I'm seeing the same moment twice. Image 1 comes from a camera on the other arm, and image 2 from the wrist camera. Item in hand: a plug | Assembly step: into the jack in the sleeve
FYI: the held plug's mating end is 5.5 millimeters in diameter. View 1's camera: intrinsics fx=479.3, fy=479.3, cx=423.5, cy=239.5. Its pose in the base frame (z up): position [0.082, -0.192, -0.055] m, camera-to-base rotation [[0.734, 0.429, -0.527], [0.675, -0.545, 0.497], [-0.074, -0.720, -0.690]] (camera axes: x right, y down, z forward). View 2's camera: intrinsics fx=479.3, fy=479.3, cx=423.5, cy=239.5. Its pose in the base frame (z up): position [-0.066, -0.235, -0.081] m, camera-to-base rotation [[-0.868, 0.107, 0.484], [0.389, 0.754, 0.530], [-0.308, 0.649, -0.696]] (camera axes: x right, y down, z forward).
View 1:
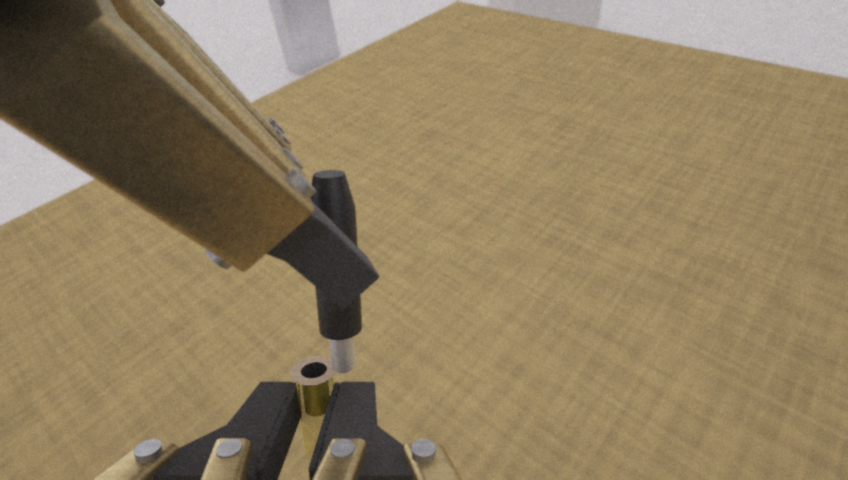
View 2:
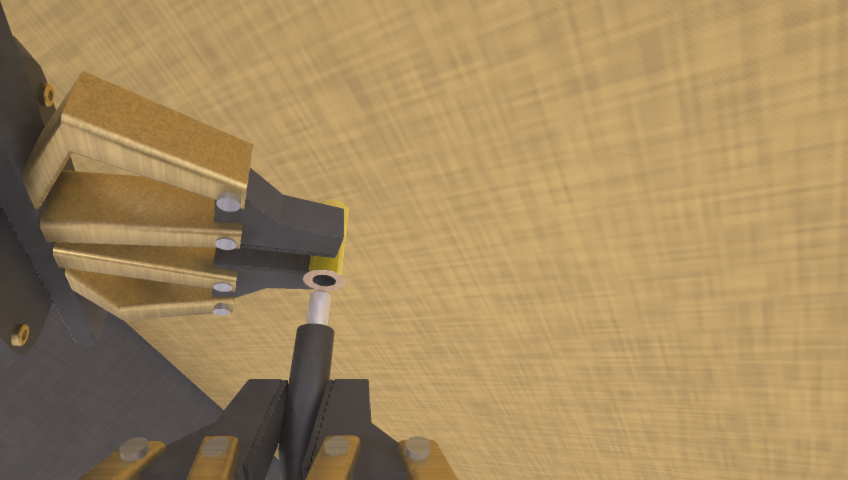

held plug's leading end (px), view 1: (344, 368)
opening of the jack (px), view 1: (313, 370)
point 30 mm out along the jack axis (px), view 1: (301, 252)
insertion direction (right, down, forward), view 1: [0.00, 0.93, 0.38]
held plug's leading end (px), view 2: (320, 293)
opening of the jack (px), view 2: (324, 280)
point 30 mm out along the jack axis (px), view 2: (309, 397)
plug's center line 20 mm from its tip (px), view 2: (311, 365)
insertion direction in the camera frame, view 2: [-0.01, -0.82, 0.57]
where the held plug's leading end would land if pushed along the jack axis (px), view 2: (320, 293)
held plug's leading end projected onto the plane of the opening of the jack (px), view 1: (344, 369)
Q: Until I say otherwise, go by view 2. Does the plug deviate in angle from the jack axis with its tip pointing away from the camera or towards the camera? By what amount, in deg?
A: 0°
